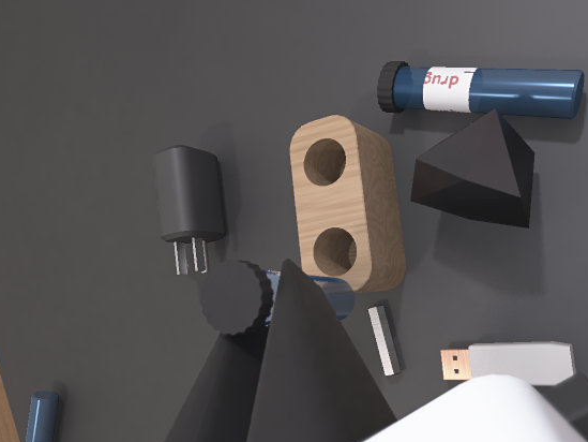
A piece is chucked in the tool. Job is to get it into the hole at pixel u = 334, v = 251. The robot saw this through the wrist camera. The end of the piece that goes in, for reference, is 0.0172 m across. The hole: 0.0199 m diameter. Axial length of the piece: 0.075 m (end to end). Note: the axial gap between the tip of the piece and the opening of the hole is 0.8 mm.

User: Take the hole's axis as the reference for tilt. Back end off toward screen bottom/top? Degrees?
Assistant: Toward screen top, 3°
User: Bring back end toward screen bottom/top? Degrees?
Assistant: Toward screen bottom, 3°
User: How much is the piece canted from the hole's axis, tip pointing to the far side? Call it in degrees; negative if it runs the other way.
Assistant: 4
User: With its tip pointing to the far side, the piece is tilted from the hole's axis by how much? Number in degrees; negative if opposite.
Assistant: 4
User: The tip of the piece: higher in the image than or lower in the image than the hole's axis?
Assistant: Lower
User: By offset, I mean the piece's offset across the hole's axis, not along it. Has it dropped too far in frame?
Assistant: Yes
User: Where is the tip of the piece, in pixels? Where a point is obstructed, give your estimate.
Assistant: [335, 299]
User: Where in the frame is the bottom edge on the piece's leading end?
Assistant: [335, 318]
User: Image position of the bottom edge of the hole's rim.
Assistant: [334, 276]
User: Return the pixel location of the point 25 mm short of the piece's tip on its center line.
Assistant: [307, 298]
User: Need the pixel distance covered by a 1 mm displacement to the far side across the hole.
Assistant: 2.2
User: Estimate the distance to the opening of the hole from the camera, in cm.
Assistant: 22.6 cm
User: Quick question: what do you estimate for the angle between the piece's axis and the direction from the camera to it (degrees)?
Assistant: 24
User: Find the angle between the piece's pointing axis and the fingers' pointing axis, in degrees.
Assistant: 45
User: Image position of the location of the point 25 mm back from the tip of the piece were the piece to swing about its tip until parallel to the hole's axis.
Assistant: [303, 302]
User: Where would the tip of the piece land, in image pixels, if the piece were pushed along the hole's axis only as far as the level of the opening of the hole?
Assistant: [336, 299]
